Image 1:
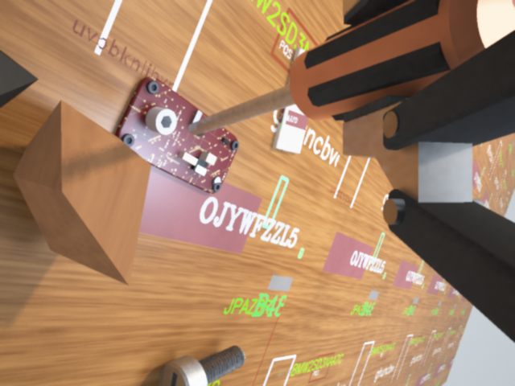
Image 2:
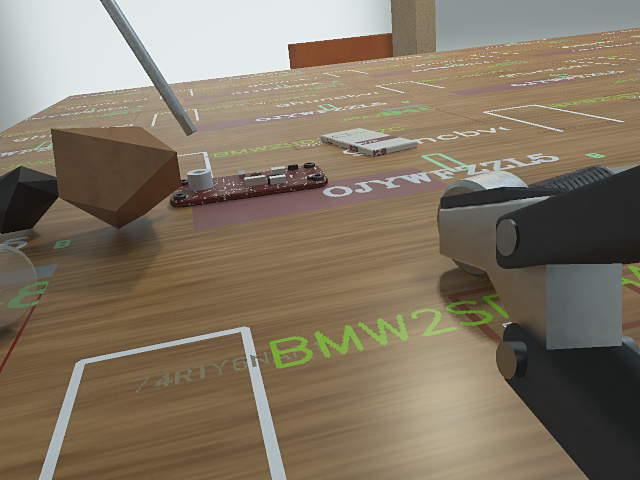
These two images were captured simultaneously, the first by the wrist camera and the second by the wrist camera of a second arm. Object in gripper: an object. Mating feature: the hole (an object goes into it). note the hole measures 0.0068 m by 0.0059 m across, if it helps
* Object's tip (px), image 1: (193, 129)
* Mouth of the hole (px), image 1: (166, 122)
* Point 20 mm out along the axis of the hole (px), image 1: (193, 128)
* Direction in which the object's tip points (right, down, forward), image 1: [-0.53, 0.00, 0.85]
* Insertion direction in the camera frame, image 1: [-0.76, -0.26, 0.60]
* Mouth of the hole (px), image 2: (198, 171)
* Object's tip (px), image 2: (192, 133)
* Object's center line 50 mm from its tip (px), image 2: (134, 42)
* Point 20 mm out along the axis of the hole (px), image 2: (191, 133)
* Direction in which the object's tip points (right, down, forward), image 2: [0.50, 0.83, 0.26]
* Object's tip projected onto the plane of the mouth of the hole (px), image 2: (199, 171)
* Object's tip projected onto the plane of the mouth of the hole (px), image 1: (166, 122)

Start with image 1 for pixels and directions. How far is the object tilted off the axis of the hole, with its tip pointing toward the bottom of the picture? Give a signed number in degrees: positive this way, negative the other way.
13

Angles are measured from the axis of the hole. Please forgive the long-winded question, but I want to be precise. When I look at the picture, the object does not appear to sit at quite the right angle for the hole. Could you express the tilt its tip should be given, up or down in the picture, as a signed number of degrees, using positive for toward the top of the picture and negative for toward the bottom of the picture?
+13°

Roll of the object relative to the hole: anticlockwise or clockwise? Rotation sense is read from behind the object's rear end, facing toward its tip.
Anticlockwise

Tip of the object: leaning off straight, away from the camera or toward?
Away

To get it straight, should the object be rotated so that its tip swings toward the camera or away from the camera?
Toward the camera

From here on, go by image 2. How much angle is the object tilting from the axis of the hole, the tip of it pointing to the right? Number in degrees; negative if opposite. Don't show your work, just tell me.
23

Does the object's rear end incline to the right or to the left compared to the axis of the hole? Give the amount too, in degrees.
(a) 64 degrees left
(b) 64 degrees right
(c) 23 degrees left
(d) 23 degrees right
c
